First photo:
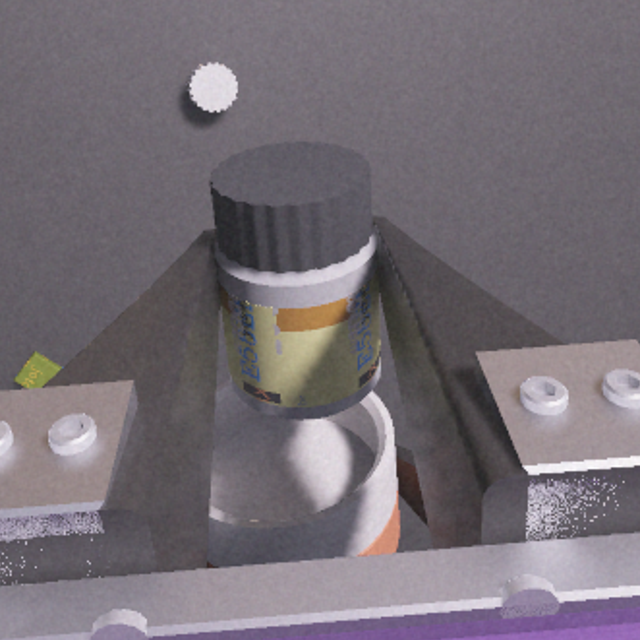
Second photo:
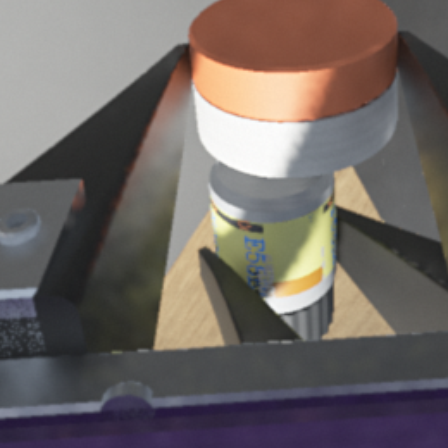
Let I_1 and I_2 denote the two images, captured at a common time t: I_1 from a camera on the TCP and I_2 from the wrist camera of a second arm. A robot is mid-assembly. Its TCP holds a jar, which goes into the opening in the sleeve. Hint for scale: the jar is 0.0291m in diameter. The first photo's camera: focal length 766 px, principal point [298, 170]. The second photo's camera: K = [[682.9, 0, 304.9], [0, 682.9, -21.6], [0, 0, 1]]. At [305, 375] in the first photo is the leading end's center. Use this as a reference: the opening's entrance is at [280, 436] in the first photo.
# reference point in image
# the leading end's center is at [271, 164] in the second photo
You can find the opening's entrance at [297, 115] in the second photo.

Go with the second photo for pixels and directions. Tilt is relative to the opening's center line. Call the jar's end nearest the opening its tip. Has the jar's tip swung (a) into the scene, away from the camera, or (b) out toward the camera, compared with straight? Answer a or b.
a

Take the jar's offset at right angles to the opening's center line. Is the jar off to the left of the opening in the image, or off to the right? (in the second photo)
It's off to the left.
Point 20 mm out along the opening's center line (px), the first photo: [269, 351]
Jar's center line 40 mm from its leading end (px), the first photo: [291, 187]
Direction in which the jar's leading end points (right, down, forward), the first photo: [0.07, 0.92, 0.39]
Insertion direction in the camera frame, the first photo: [0.10, 0.92, 0.37]
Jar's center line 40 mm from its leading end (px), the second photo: [279, 301]
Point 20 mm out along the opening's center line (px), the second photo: [301, 188]
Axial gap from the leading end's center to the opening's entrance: 12 mm
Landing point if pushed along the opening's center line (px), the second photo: [268, 120]
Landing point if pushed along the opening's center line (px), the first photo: [311, 424]
